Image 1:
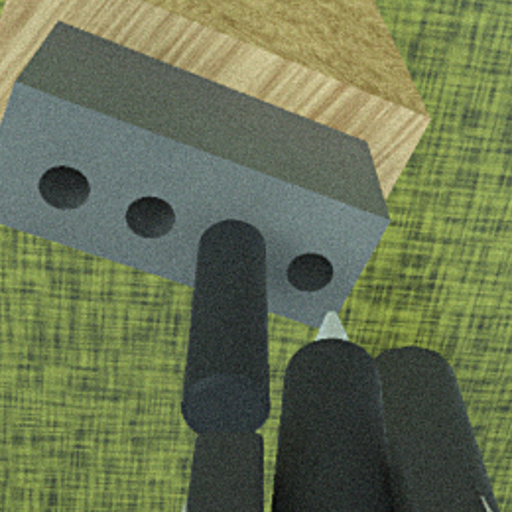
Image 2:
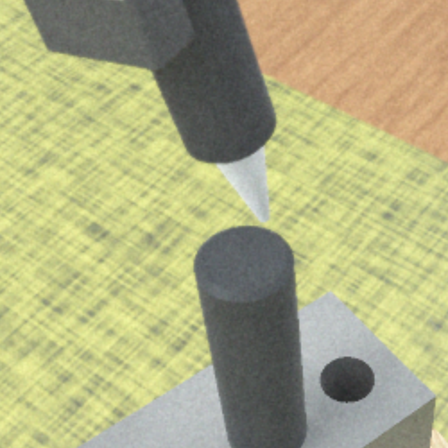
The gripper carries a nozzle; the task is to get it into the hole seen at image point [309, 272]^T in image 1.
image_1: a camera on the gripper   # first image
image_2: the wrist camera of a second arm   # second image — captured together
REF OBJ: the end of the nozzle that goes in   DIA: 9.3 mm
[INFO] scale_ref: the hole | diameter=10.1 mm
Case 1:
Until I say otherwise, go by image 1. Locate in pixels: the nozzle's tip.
(331, 316)

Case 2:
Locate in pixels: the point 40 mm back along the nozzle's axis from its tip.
(332, 478)

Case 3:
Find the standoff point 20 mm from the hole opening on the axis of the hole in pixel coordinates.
(316, 333)

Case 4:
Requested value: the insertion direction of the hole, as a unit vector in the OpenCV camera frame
[-0.07, -0.41, 0.91]

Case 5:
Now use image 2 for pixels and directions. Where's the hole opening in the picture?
(347, 379)

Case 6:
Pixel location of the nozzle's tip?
(264, 217)

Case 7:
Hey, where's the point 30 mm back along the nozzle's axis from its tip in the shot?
(207, 71)

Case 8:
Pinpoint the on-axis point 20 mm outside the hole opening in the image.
(346, 312)

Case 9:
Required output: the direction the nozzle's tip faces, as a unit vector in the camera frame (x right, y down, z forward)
[0.20, 0.59, 0.78]

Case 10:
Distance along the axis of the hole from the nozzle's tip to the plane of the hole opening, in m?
0.0344 m

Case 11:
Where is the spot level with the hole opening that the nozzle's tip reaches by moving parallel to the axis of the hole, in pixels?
(278, 343)

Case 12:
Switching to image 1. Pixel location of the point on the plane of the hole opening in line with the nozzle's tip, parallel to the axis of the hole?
(316, 210)

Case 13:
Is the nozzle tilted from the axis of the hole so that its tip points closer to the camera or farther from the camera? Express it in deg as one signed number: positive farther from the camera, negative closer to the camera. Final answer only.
+10

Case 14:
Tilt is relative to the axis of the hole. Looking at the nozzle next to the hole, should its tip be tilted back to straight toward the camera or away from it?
Its tip should be tilted back toward the camera.

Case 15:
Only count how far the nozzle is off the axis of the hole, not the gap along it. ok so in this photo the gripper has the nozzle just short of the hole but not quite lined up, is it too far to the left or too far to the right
too far to the right

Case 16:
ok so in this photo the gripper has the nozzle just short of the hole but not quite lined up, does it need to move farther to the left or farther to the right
farther to the left

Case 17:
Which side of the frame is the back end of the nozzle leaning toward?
Left

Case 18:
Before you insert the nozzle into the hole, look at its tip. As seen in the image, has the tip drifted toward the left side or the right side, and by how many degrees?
The right side, 4 degrees

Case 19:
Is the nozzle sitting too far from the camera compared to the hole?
No

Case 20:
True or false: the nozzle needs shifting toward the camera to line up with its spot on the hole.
False
